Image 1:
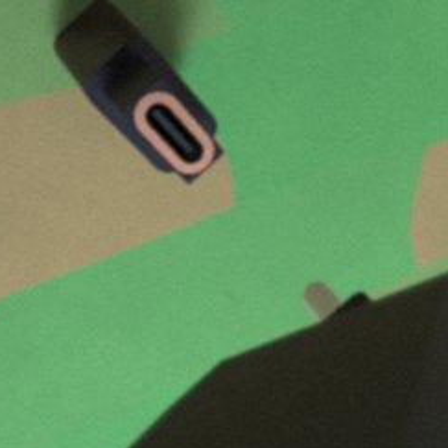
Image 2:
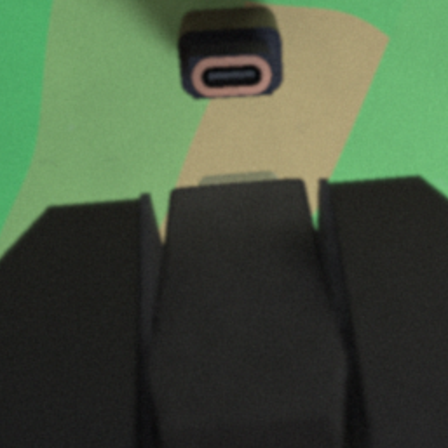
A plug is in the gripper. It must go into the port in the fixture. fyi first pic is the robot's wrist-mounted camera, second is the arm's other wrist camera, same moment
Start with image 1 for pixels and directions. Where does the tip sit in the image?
x=332, y=310

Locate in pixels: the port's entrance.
x=175, y=134

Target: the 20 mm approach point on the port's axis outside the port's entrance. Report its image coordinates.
x=236, y=206

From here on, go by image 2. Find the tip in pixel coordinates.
x=238, y=183

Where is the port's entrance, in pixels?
x=231, y=76

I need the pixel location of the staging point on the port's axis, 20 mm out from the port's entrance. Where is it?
x=234, y=119

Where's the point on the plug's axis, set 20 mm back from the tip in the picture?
x=243, y=282

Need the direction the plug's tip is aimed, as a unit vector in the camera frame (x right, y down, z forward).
[-0.05, -0.51, 0.86]

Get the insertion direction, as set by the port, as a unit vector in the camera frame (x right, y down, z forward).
[-0.05, -0.49, 0.87]

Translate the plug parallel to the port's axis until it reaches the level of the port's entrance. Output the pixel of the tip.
x=231, y=71

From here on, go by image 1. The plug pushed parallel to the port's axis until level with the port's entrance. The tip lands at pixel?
x=179, y=130

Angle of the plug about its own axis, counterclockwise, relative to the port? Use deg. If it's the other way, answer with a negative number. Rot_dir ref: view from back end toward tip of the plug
+1

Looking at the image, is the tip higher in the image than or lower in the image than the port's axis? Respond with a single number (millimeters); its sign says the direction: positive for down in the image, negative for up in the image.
-0.4

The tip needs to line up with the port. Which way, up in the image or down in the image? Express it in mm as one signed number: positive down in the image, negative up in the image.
+0.4
